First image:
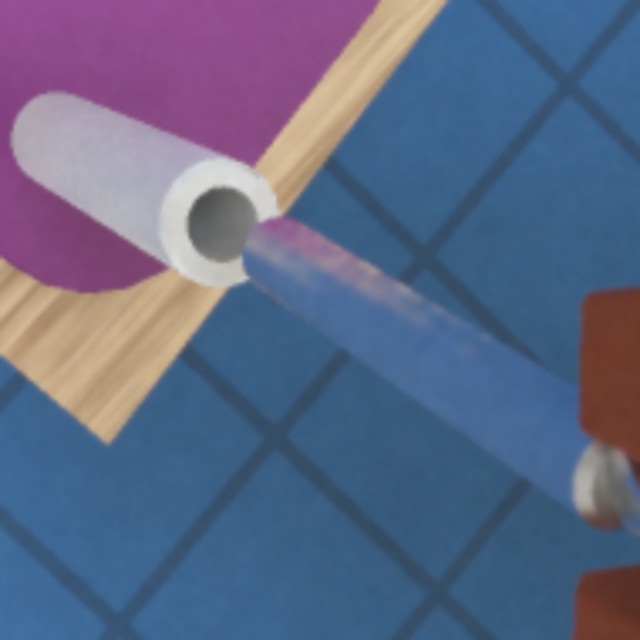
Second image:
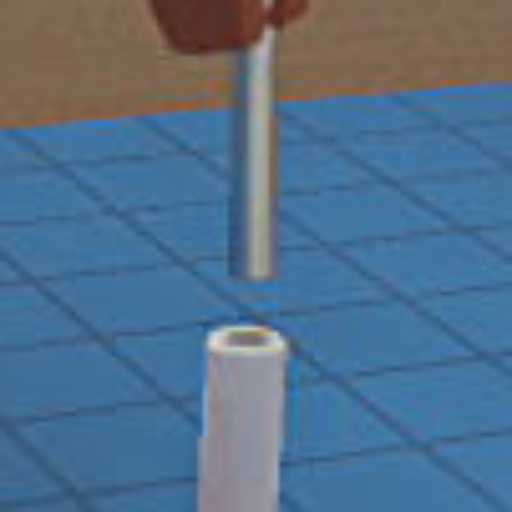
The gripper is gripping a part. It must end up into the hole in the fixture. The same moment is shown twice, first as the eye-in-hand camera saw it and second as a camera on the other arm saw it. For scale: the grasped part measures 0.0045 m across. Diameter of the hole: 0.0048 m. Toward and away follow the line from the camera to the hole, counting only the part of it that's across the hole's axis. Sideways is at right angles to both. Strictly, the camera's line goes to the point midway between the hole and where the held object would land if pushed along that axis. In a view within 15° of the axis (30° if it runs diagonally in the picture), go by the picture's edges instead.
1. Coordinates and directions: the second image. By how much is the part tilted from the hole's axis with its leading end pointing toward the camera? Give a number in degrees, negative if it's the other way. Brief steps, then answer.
Leading end at (250, 278)
20 mm back along its center line: (253, 85)
If it were straight, that would be at (260, 91)
The difference has a component of 7.6 px away from the camera
At about 2.82 px/mm, that's 7.6 / 2.82 = 2.7 mm
Its rear end leans asin(2.7 / 20) = 8° that way, so its leading end points toward the camera
Answer: 8

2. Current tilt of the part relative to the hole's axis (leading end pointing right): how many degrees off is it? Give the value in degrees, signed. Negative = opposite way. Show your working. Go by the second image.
Leading end at (250, 278)
20 mm back along its center line: (253, 85)
If it were straight, that would be at (260, 91)
The difference has a component of 7.2 px left
At about 9.93 px/mm, that's 7.2 / 9.93 = 0.7 mm
Its rear end leans asin(0.7 / 20) = 2° that way, so its leading end points right
Answer: 2
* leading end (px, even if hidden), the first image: (272, 250)
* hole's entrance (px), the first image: (222, 224)
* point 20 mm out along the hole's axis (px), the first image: (403, 317)
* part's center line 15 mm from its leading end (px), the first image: (443, 363)
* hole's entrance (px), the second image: (246, 338)
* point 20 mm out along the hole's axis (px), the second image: (256, 154)
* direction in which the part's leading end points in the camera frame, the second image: [-0.02, 0.99, 0.10]
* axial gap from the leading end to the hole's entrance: 6.6 mm
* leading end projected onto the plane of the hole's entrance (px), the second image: (246, 338)
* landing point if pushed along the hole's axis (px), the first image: (222, 225)

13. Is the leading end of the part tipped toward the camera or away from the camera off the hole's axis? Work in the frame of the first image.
toward

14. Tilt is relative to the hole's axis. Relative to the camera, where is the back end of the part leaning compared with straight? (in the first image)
Away from the camera

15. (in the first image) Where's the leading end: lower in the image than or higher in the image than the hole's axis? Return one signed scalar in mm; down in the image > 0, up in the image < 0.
0.1
